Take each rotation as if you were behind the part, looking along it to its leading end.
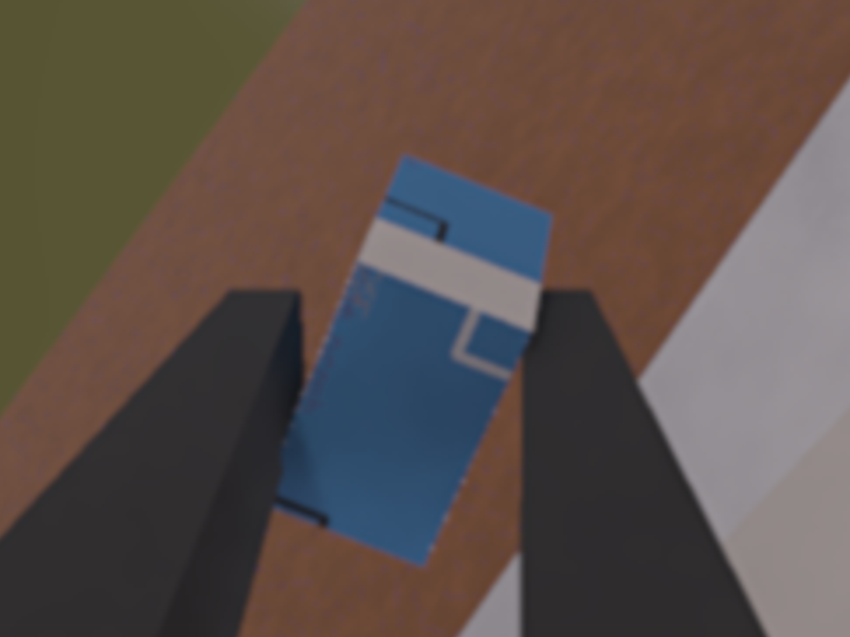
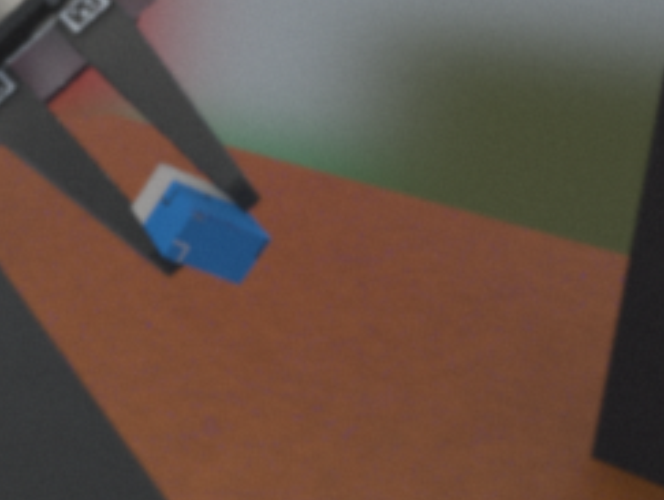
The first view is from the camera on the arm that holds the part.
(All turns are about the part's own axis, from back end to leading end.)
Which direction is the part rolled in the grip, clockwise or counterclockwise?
Clockwise

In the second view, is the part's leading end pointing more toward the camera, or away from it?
Toward

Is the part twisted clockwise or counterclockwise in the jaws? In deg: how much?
Clockwise, 22.2°
